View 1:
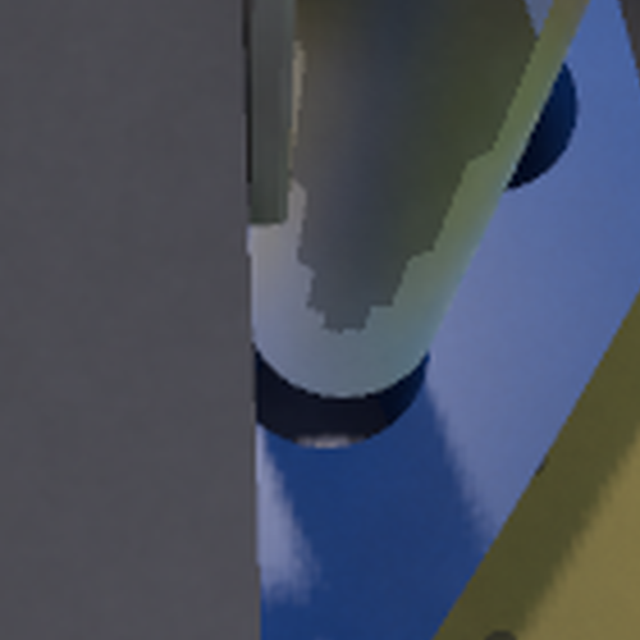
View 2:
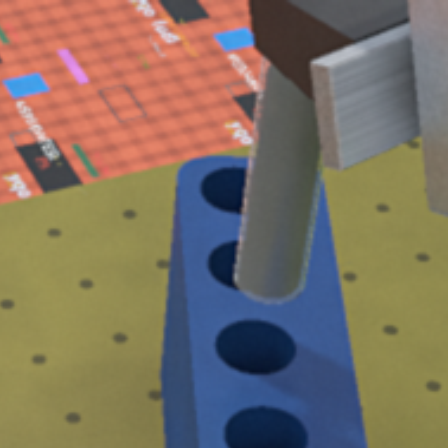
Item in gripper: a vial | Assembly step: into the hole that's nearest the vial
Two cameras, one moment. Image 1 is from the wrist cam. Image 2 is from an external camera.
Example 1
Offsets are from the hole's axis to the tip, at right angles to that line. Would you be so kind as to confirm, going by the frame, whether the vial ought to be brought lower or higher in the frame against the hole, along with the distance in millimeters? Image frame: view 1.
Higher, 1.6 mm
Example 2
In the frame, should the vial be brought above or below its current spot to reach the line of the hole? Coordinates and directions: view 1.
Above
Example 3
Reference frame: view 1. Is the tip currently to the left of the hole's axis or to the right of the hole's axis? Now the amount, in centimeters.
Right, 0.02 cm
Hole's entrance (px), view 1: (325, 348)
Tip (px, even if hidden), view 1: (342, 306)
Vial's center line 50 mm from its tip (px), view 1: (392, 119)
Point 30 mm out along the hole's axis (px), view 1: (344, 272)
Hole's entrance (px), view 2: (255, 346)
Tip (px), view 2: (269, 283)
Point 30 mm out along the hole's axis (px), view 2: (267, 261)
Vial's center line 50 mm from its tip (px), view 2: (292, 124)
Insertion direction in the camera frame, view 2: [-0.04, 0.64, 0.76]
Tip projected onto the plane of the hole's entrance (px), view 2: (259, 350)
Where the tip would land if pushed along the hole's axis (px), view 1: (328, 362)
